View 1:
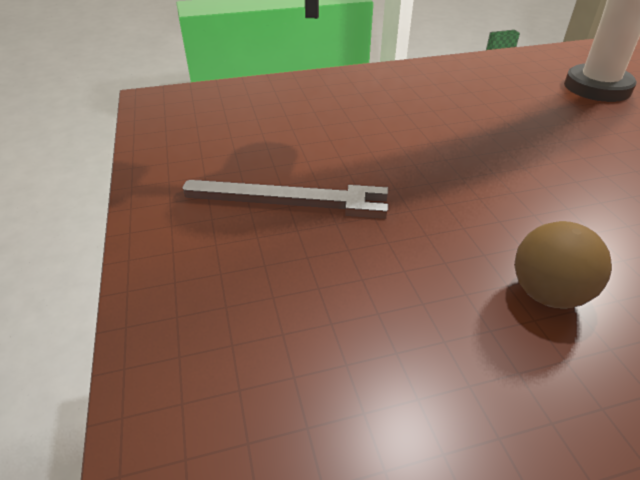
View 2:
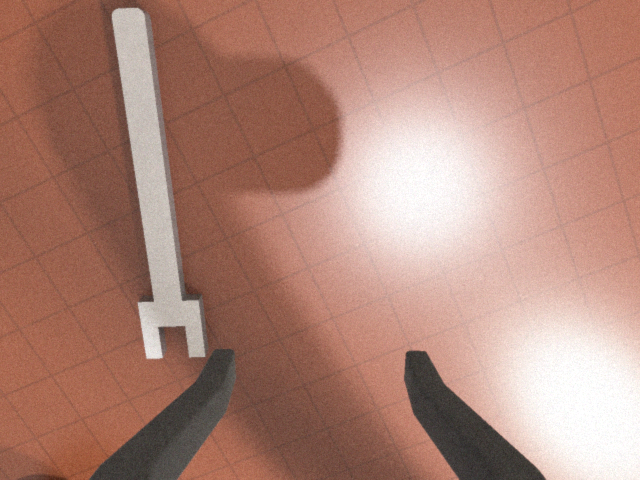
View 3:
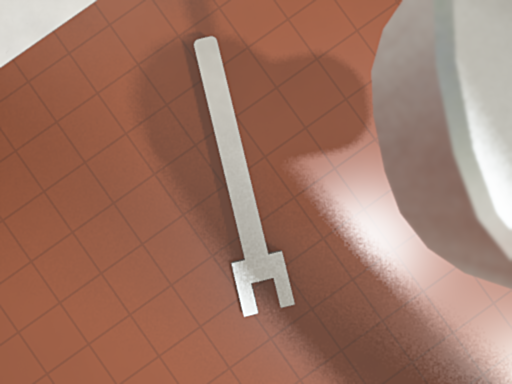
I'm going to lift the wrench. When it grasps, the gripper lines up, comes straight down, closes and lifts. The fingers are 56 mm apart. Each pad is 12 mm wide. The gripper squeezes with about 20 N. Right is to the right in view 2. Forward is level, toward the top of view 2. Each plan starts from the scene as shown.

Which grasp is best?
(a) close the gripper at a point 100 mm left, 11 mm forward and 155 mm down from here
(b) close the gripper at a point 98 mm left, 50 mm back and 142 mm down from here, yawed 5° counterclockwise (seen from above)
(a)

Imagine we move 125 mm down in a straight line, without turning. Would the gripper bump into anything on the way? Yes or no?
No

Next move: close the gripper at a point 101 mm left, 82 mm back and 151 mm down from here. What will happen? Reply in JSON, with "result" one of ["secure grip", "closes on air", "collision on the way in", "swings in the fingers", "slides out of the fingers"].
{"result": "swings in the fingers"}

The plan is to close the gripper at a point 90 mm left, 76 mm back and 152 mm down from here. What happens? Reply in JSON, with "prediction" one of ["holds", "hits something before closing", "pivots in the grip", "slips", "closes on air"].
{"prediction": "pivots in the grip"}

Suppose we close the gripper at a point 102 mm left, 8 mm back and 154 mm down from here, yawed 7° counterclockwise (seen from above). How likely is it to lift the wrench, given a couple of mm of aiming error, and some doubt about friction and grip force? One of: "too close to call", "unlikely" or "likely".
likely

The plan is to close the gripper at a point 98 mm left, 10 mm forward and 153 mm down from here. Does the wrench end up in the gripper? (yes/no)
yes

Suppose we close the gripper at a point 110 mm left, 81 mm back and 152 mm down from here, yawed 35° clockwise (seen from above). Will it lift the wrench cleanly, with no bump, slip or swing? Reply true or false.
false

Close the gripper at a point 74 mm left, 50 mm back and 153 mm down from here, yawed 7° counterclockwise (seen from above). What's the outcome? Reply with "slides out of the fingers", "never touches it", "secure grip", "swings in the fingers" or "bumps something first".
bumps something first

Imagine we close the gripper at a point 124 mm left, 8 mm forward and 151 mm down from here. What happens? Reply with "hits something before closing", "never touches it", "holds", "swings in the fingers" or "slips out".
hits something before closing

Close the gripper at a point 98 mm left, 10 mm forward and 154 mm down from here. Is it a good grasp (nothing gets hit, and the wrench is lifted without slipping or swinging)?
Yes
